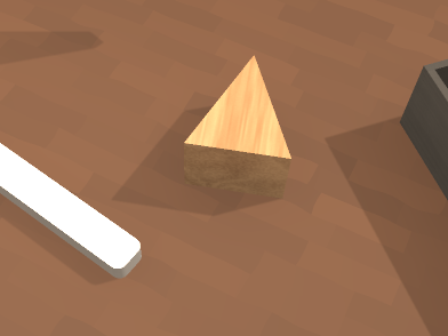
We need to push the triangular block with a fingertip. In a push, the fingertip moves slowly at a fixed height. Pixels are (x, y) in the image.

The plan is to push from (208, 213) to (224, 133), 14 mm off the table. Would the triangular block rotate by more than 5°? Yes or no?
Yes
